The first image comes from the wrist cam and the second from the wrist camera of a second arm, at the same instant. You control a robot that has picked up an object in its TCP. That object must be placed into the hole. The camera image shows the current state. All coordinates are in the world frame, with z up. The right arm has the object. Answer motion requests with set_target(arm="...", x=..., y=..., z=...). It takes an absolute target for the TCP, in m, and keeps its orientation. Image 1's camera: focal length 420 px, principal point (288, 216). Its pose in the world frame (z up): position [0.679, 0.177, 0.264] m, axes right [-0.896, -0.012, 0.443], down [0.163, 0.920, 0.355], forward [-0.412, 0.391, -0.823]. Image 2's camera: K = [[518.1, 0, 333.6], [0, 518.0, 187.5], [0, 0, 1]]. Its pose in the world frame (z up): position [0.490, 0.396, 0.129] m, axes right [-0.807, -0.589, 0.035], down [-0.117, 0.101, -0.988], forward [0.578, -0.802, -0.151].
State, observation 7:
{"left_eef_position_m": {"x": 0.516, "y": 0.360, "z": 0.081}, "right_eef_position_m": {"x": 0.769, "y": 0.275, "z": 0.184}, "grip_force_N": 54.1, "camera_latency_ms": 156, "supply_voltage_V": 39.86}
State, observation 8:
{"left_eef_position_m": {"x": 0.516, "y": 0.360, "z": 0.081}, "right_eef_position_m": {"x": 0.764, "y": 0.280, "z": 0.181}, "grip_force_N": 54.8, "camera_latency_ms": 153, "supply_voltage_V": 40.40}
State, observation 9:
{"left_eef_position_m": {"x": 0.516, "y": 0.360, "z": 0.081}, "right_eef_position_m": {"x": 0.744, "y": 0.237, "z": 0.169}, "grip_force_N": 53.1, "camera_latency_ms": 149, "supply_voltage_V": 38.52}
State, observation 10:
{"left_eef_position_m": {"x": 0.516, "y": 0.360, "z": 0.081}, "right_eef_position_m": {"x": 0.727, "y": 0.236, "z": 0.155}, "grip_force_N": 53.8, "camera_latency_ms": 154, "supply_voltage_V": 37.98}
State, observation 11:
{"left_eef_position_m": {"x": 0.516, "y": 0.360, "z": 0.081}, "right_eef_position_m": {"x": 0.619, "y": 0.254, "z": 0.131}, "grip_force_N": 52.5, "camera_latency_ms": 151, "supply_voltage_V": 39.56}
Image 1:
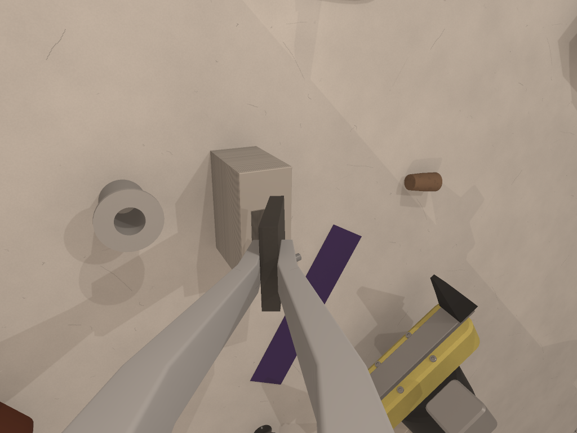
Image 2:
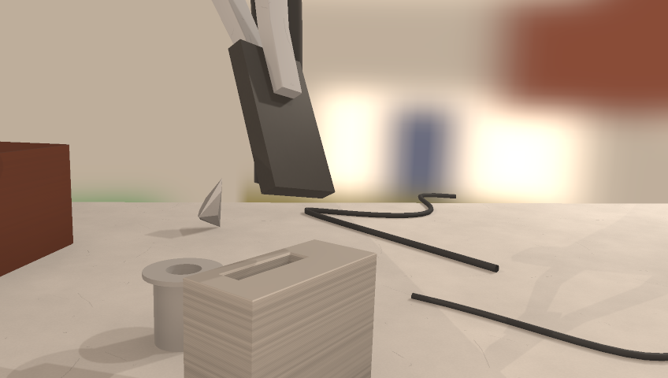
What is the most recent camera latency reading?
151 ms

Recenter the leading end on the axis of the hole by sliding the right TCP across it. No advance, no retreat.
set_target(arm="right", x=0.620, y=0.269, z=0.131)
